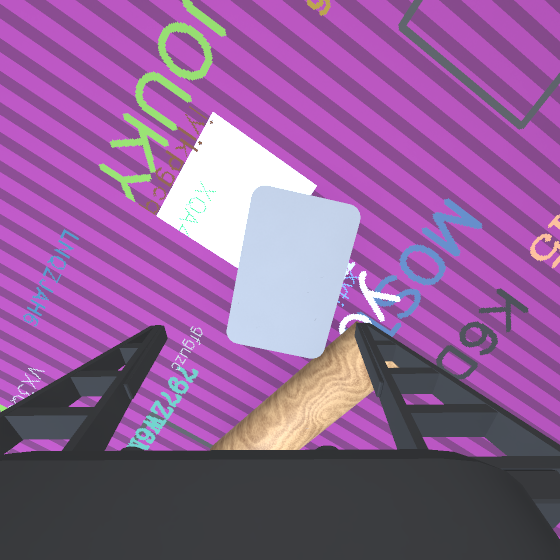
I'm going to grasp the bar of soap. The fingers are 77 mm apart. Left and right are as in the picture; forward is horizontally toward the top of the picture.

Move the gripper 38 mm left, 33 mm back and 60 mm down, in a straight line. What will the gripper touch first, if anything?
The bar of soap

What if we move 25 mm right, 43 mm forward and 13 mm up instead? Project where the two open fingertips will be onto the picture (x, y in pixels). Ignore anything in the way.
(213, 225) and (453, 221)

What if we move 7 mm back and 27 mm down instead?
(189, 324) and (340, 322)

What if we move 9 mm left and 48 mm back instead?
(155, 430) and (327, 429)

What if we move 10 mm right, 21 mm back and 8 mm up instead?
(189, 389) and (383, 387)

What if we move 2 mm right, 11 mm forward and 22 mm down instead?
(187, 291) and (348, 289)

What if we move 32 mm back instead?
(173, 400) and (350, 398)
